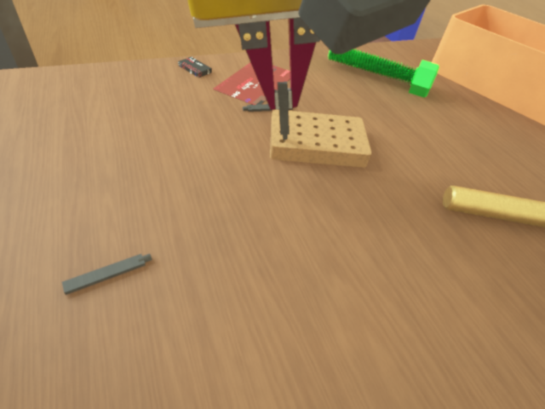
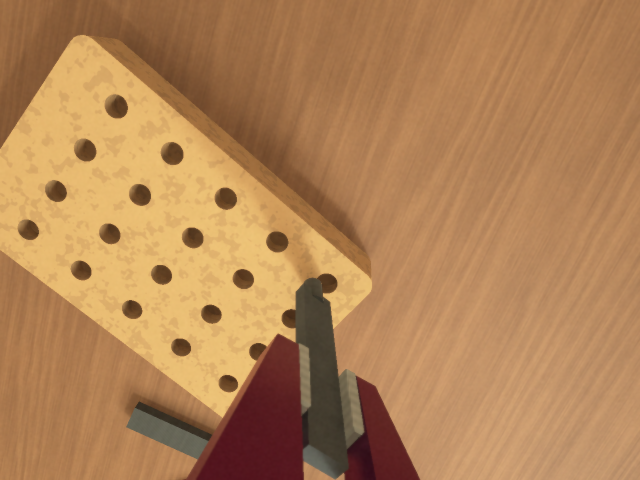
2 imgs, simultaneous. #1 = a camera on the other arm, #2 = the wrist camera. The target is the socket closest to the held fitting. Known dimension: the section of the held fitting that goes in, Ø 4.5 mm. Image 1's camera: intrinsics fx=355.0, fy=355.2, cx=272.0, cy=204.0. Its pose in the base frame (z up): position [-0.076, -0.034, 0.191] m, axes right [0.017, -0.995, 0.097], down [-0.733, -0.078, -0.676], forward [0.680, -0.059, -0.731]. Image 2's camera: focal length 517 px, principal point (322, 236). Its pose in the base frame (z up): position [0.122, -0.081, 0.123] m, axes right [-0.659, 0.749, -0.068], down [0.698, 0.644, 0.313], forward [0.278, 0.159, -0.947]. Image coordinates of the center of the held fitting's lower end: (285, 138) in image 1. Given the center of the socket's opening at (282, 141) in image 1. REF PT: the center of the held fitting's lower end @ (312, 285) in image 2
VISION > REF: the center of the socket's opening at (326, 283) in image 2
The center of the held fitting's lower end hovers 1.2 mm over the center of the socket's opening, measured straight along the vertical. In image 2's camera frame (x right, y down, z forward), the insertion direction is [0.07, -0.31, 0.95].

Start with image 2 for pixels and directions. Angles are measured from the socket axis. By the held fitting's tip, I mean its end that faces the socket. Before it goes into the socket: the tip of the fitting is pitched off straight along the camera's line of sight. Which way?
Toward the lens
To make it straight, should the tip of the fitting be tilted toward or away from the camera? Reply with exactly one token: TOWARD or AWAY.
AWAY
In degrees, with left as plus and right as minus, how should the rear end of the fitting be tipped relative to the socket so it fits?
+8°
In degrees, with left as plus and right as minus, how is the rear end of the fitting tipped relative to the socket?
-8°
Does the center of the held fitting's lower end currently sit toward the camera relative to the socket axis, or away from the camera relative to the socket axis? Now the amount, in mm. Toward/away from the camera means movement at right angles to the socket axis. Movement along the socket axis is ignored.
Away, 0.6 mm
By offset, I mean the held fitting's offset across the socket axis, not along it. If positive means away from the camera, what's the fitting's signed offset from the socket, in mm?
+0.6 mm
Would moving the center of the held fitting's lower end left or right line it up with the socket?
Right
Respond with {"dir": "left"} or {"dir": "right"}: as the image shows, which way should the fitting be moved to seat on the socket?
{"dir": "right"}
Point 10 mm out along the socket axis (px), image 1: (283, 131)
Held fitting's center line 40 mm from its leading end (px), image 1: (282, 94)
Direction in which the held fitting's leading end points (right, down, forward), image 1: [0.07, 0.69, 0.72]
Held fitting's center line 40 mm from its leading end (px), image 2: (319, 414)
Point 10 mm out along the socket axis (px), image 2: (323, 302)
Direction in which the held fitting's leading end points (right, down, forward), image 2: [-0.05, -0.43, 0.90]
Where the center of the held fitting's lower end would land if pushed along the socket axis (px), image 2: (312, 283)
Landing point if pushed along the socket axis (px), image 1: (285, 139)
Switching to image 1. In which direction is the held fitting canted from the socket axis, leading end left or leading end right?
Right
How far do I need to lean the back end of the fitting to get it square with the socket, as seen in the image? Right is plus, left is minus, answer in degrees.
10°
